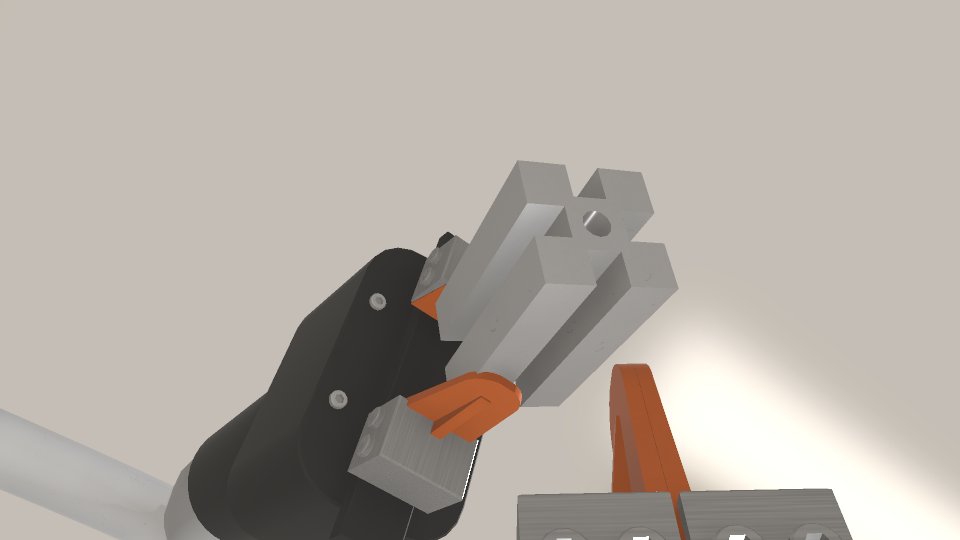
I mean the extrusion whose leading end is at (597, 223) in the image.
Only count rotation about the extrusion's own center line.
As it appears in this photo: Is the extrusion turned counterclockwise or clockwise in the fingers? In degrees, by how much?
Counterclockwise, 24 degrees
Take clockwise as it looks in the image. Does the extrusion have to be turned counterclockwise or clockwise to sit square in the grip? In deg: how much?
Clockwise, 24 degrees
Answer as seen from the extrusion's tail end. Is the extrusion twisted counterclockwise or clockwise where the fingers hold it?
Clockwise
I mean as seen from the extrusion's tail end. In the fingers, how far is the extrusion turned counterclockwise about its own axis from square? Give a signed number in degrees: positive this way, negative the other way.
-24
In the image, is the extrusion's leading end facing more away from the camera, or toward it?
Toward
